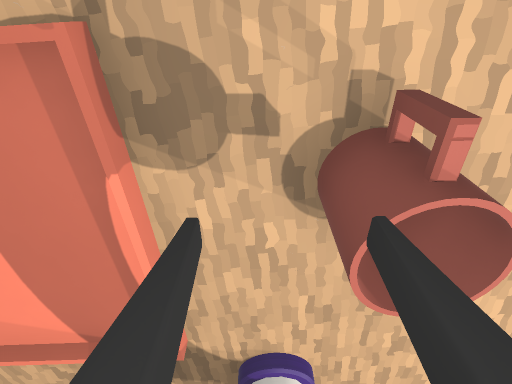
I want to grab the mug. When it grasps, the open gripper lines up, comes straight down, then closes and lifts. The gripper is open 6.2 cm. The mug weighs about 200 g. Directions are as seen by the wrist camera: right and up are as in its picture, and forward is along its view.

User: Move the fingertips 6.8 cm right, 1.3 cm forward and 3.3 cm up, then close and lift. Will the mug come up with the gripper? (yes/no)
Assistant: yes

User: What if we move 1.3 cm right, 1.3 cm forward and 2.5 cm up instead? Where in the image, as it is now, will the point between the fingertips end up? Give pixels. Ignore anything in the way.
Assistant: (312, 166)

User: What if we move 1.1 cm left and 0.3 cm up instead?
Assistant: (254, 222)
